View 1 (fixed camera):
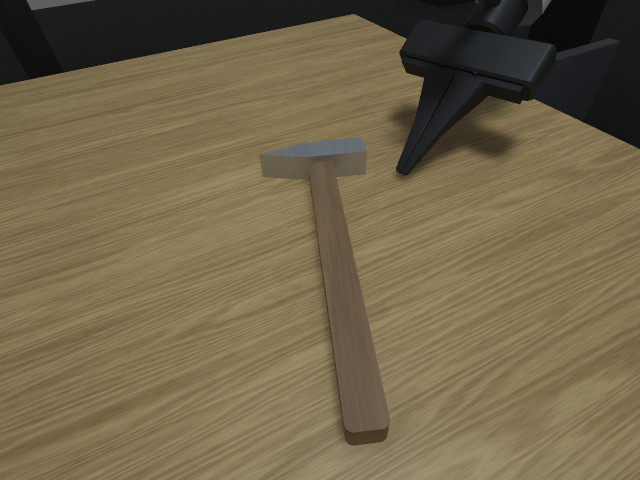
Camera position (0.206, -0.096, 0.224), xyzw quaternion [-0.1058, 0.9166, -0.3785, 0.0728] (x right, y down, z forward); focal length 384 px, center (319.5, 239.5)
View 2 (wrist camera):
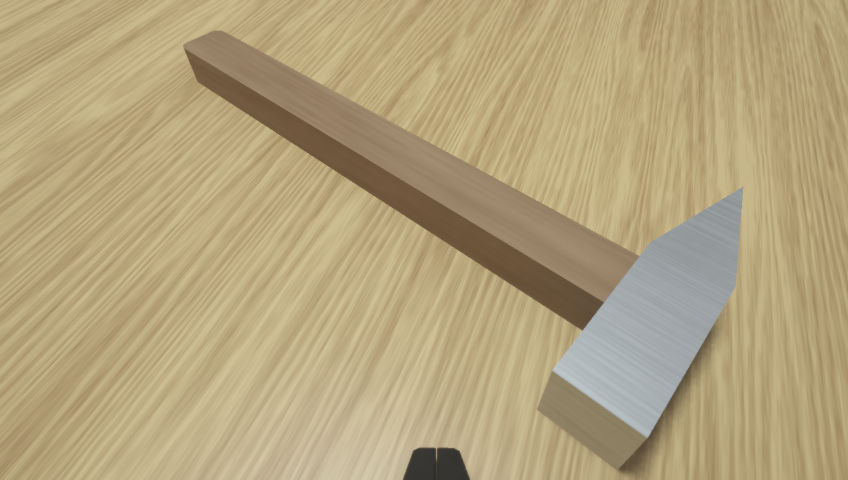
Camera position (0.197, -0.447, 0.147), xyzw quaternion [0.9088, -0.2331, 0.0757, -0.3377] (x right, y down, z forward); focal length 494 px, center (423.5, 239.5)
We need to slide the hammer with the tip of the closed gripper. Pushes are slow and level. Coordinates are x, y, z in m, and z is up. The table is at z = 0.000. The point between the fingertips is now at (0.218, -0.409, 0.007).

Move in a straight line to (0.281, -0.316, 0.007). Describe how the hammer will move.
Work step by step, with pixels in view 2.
The push goes from (436, 453) to (457, 174).
In view 2, it goes mostly up.
The center of mass is at (599, 289). Projected to the push's height, it's at (595, 300).
The push's line passes left of the center of mass.
Pushing up, left of the center of mass, turns it clockwise.
Answer: It slides, and turns clockwise by about 20° (seen from above).

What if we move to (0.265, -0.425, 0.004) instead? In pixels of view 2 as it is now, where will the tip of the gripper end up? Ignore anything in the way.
(606, 425)

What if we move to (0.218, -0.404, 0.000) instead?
(427, 444)

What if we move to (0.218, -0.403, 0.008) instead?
(425, 430)
